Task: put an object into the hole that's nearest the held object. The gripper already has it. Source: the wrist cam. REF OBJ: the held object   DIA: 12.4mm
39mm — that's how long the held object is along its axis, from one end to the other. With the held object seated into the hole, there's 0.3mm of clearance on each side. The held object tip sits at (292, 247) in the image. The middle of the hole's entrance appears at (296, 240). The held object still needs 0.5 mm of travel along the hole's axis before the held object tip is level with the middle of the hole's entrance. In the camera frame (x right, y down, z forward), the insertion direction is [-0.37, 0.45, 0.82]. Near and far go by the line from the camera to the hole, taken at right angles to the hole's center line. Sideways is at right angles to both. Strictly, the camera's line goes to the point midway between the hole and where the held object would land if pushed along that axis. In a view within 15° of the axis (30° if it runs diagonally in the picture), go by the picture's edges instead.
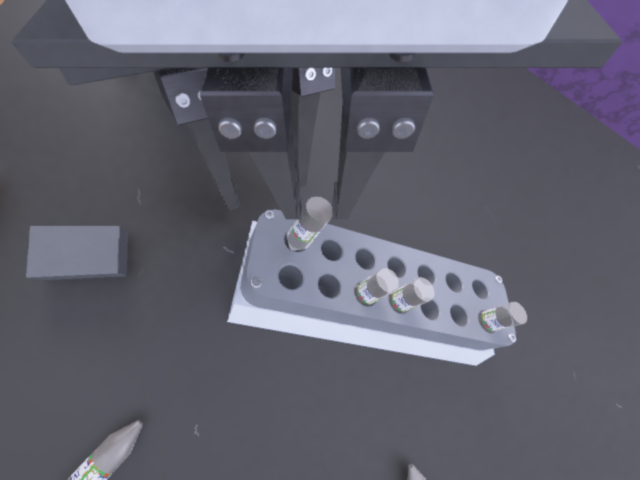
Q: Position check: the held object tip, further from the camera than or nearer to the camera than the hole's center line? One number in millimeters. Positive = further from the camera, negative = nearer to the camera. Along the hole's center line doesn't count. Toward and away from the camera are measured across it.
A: -5.6
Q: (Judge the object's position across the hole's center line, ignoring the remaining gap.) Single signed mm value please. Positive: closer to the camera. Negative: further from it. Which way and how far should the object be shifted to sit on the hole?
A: -5.6
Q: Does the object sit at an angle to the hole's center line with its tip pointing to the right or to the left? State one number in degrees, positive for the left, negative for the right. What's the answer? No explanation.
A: 0
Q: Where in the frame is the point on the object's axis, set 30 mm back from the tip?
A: (312, 219)
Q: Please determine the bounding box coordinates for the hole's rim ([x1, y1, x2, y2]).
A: [284, 229, 307, 251]
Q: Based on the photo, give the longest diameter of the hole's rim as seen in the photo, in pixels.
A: 24 px
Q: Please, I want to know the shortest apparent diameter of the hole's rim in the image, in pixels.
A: 20 px
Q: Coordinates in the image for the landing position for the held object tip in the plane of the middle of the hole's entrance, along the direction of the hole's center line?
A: (292, 248)
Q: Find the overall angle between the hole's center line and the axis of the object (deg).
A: 0°
